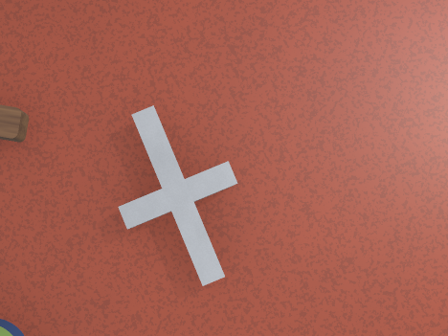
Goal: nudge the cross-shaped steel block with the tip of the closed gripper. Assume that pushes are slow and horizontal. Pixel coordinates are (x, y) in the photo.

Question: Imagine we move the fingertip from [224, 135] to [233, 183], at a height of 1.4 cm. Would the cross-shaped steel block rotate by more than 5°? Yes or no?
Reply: Yes
